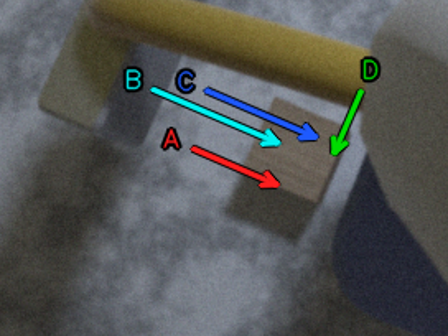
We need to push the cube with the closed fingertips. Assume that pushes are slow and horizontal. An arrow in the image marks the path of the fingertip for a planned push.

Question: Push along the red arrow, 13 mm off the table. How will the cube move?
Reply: It slides, and turns counterclockwise by about 35° (seen from above).
